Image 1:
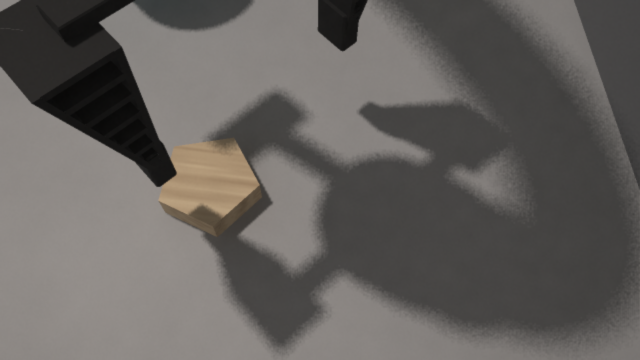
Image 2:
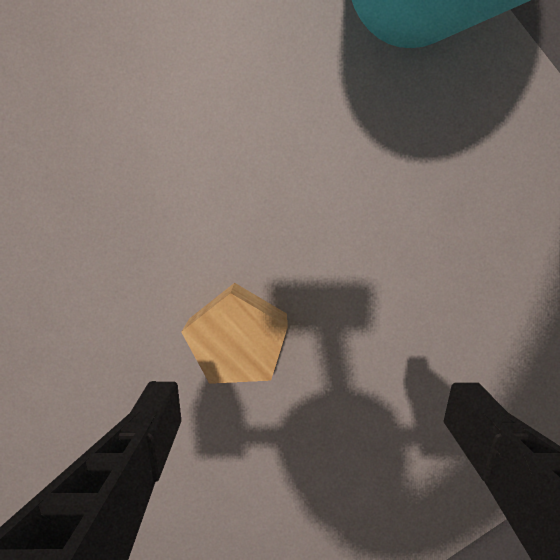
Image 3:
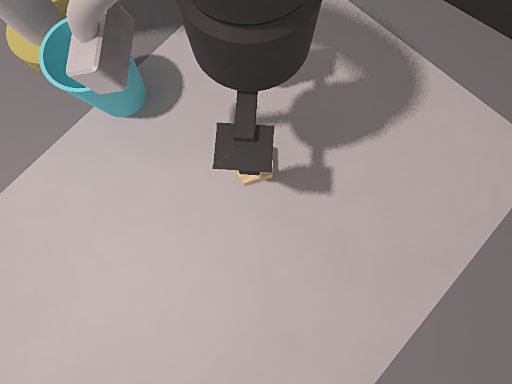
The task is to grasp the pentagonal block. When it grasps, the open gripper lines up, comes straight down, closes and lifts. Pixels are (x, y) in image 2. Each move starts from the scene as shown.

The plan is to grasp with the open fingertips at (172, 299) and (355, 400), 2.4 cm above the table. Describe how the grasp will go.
The fingers miss it, and close on air.

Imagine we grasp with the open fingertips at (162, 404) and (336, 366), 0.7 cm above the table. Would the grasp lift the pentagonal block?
No.

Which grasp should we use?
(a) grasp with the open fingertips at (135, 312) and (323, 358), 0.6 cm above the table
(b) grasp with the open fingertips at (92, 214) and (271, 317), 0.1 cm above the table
(a)

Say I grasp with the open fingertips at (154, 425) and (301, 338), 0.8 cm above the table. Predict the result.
It slips out as the fingers close.

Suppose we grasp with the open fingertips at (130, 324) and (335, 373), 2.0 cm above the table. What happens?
The fingers miss it, and close on air.
